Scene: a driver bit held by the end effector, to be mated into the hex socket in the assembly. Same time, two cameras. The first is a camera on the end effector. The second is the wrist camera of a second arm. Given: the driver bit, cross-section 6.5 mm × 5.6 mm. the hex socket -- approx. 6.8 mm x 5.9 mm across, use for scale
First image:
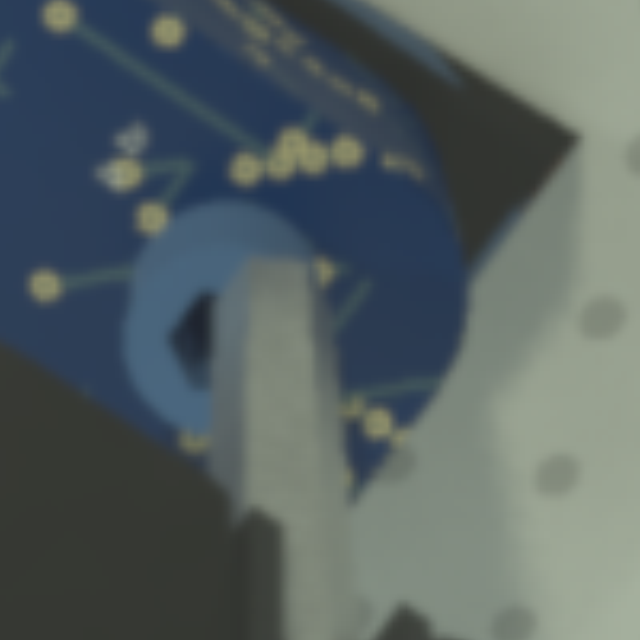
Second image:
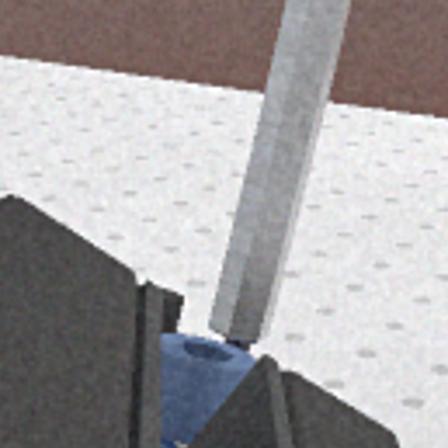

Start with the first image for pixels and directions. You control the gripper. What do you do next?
Move the driver bit 3 mm to the left and 3 mm away from the viewer. Then slide it straight in.

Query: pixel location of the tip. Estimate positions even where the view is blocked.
[273, 304]

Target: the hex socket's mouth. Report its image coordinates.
[225, 342]

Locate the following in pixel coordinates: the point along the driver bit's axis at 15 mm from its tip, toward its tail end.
[275, 403]

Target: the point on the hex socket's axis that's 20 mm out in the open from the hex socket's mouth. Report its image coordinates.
[220, 481]

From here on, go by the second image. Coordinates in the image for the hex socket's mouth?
[205, 351]

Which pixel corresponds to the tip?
[237, 335]

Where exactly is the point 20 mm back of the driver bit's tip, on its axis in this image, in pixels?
[284, 146]

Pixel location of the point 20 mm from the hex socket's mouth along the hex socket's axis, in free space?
[250, 168]

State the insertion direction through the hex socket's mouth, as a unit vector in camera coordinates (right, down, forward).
[-0.23, 0.97, 0.02]

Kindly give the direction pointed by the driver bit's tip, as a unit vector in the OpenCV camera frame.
[-0.23, 0.97, 0.02]

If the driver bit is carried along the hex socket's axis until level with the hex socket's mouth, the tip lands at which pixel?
[229, 365]

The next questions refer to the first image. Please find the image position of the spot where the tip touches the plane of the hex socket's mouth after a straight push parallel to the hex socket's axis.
[273, 285]

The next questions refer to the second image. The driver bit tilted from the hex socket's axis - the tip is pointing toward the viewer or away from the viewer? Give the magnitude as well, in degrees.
0°
